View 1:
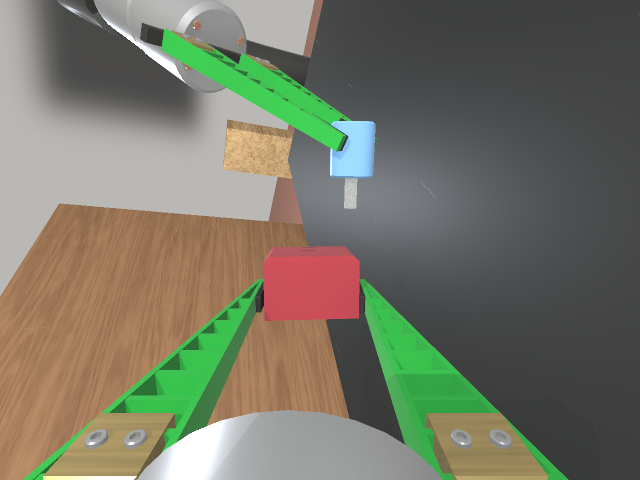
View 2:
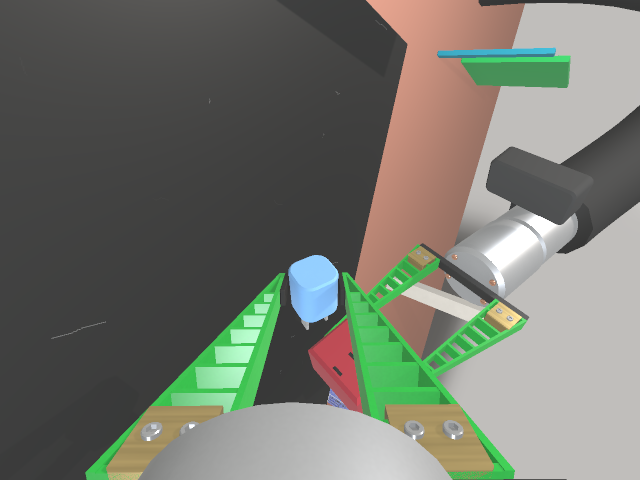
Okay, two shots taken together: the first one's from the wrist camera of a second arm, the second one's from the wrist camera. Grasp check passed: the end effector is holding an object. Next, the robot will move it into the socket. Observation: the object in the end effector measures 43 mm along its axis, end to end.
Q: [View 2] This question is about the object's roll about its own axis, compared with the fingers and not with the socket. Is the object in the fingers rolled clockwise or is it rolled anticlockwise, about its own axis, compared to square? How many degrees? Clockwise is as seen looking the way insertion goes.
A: Anticlockwise, 30°
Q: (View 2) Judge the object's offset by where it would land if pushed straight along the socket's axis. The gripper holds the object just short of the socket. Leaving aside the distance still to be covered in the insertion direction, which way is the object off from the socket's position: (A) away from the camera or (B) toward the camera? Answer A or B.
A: A
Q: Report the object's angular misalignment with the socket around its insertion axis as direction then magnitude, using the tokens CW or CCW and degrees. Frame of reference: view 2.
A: CW 9
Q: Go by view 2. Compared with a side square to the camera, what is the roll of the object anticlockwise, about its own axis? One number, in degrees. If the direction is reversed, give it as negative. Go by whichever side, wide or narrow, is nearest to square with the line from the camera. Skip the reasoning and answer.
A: 28
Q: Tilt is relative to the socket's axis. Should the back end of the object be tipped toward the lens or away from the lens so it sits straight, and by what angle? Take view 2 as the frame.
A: Toward the lens, 5°
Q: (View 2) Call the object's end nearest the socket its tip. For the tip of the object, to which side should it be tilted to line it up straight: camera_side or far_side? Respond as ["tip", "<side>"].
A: ["tip", "far_side"]
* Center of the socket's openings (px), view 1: [307, 248]
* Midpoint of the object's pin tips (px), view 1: [350, 206]
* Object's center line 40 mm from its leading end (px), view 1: [352, 129]
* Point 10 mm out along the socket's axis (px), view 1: [307, 230]
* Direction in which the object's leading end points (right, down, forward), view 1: [-0.01, 0.97, 0.25]
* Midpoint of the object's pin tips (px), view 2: [314, 321]
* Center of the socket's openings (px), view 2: [345, 363]
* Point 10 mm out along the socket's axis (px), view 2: [344, 356]
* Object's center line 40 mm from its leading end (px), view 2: [313, 275]
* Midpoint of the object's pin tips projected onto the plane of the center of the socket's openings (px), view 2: [319, 339]
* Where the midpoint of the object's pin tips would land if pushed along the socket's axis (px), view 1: [350, 247]
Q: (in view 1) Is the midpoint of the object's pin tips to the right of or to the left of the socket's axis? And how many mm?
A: Right, 22.9 mm
